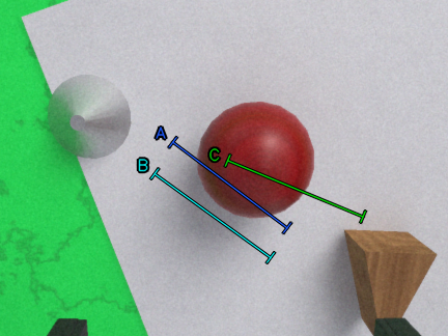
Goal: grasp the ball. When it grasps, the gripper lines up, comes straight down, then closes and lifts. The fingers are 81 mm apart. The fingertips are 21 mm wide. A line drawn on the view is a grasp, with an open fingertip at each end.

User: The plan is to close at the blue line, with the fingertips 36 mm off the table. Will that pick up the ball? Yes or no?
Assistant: Yes
